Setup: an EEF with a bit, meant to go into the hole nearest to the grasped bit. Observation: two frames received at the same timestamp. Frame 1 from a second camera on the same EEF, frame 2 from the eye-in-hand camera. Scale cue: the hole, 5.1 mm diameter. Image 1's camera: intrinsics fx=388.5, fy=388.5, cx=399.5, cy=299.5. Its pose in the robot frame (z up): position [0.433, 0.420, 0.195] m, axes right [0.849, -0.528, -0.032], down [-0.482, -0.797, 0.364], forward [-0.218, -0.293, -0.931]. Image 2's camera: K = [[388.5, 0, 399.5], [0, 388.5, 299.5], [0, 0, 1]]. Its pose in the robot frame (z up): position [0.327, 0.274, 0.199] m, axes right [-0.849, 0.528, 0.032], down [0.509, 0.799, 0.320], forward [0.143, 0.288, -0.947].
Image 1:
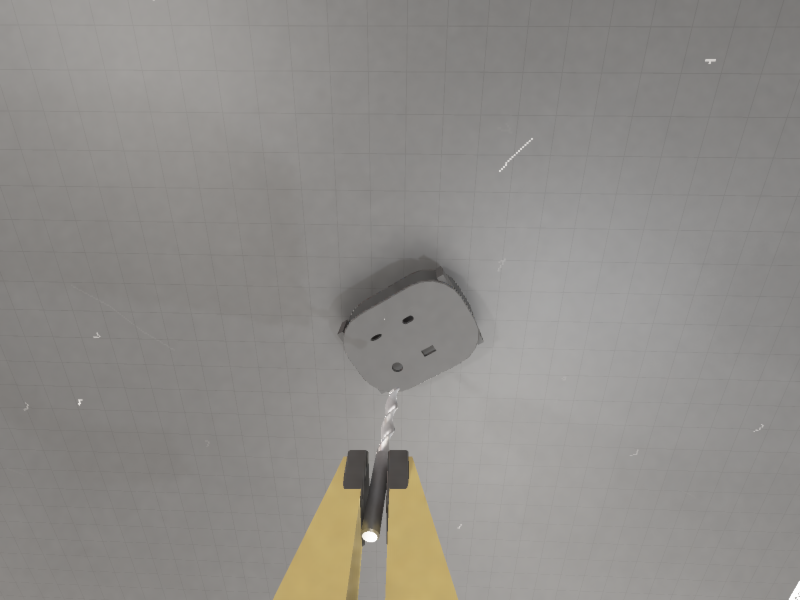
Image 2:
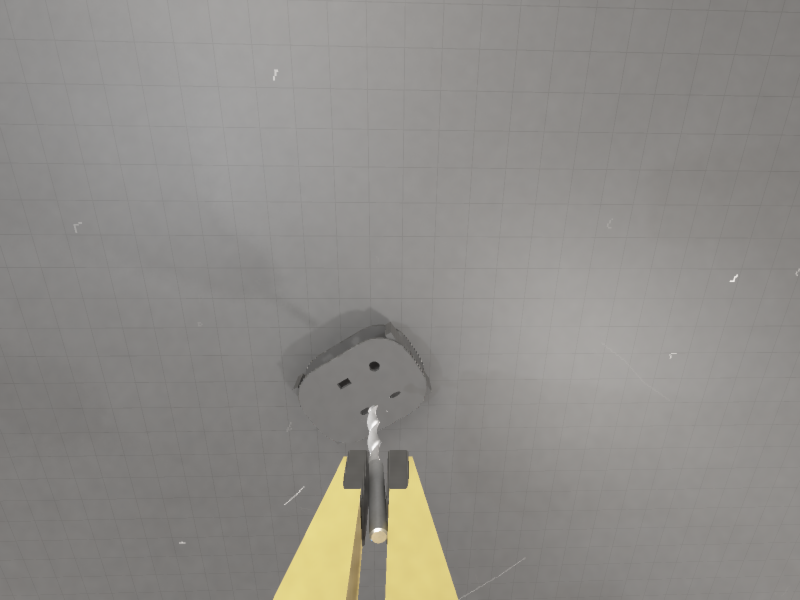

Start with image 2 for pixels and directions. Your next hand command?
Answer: Swing the bit's back end 3 degrees to the left and 3 degrees further from the camera, pivoting on its leading end. Move the bit 4.9 mm nearer to the camera. Then slide it straight in.
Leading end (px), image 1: (394, 390)
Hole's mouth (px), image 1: (397, 367)
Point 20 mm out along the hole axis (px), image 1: (395, 392)
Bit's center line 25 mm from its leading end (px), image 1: (386, 436)
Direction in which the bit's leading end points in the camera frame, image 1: [0.09, -0.40, 0.91]
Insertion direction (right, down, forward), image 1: [0.03, -0.36, 0.93]
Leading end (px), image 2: (372, 408)
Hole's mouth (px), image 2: (374, 366)
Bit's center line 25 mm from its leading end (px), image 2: (374, 448)
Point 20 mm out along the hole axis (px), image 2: (372, 389)
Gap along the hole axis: 25.8 mm
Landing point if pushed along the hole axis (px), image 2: (374, 376)
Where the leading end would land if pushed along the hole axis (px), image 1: (397, 357)
